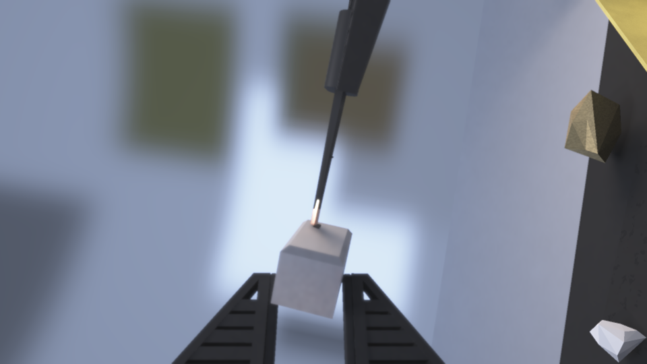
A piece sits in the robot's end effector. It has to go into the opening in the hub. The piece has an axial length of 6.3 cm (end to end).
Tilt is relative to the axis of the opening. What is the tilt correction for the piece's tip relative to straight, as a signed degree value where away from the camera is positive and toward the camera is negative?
+7°
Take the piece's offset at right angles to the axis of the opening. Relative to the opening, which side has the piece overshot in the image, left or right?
Left
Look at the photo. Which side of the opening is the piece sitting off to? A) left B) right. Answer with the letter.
A
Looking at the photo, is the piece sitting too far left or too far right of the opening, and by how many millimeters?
Too far left, 1.1 mm
